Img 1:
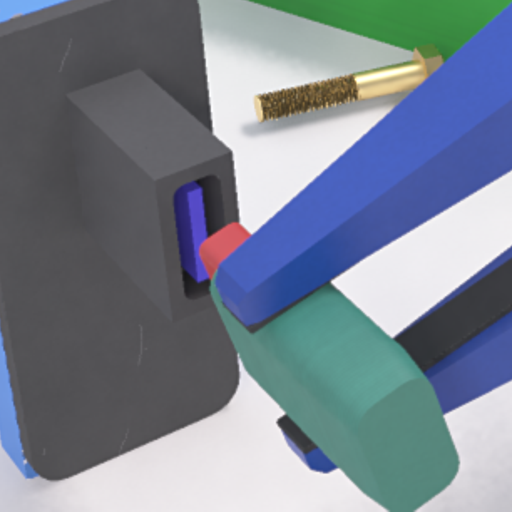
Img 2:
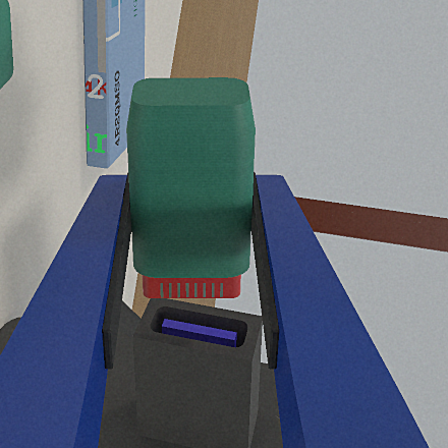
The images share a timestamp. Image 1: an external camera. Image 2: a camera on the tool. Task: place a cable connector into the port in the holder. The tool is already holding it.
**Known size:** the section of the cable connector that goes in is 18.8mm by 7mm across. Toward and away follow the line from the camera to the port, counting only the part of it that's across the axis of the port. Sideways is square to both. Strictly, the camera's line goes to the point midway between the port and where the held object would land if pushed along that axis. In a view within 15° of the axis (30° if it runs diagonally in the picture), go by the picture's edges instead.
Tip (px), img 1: [238, 280]
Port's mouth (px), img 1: [202, 238]
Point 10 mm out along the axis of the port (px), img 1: [237, 272]
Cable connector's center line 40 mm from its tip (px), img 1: [399, 438]
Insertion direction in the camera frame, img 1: [-0.53, -0.40, 0.75]
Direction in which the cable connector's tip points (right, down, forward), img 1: [-0.53, -0.40, 0.75]
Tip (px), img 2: [191, 286]
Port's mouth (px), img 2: [199, 326]
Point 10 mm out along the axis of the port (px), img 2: [199, 287]
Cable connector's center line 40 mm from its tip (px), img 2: [190, 102]
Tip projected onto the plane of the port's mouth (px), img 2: [191, 324]
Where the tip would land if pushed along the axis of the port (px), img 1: [203, 246]

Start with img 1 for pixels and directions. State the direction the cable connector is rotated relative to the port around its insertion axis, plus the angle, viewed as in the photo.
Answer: counterclockwise, 15°

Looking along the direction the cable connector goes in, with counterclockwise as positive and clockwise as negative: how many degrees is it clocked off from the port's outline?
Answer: 15°

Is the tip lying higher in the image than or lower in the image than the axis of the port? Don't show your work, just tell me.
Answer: Lower

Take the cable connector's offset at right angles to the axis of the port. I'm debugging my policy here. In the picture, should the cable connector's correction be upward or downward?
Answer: Upward

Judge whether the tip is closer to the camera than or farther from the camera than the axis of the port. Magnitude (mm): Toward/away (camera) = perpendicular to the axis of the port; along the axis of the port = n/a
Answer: Farther, 1.3 mm

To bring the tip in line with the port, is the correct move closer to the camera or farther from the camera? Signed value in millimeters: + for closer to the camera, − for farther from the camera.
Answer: 1.3

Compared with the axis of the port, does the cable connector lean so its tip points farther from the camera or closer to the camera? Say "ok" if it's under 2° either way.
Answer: ok
